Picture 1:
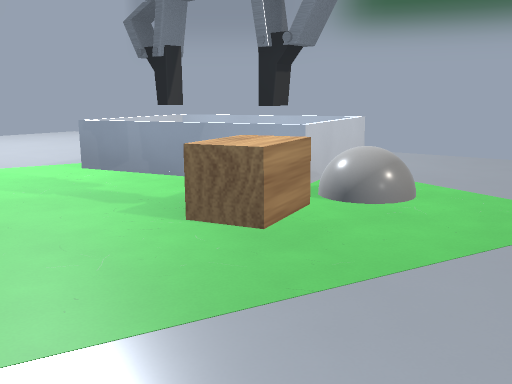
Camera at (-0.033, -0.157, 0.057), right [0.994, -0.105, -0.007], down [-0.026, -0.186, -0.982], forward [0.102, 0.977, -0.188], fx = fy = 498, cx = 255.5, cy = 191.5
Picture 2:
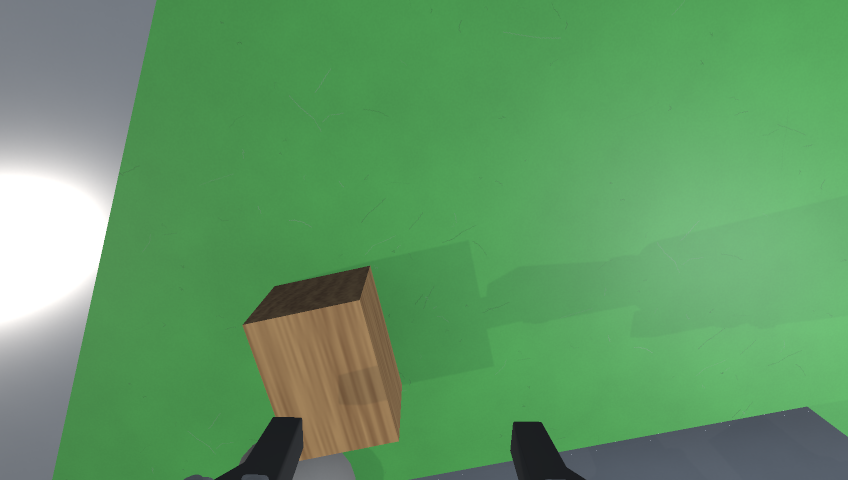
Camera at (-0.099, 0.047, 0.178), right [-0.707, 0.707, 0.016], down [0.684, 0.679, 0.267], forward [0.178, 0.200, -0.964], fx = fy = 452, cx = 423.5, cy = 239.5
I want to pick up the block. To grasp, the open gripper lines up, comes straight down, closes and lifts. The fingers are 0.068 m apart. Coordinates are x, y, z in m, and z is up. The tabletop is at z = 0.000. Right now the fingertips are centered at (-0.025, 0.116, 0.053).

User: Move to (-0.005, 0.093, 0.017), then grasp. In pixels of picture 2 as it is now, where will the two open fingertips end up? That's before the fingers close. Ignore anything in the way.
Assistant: (249, 369) and (419, 372)

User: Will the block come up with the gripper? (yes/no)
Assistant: yes
